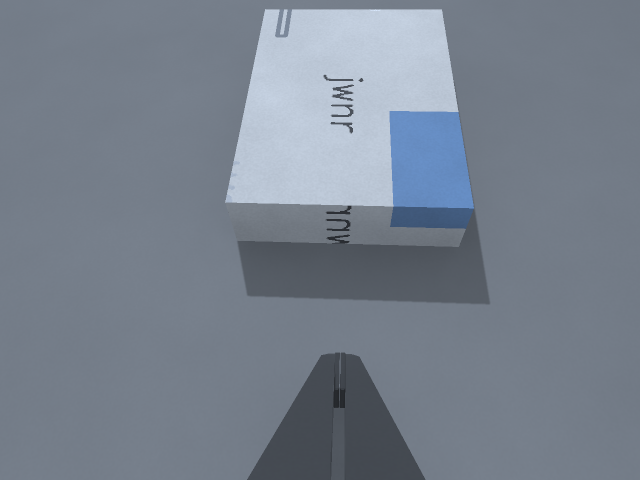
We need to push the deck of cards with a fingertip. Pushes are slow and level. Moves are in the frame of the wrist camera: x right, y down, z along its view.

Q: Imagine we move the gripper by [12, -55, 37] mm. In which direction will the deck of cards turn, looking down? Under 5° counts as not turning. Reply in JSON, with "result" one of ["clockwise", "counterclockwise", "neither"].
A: {"result": "counterclockwise"}

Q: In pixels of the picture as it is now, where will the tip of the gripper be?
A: [371, 168]

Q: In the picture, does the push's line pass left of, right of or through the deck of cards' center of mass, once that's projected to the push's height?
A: Right of it
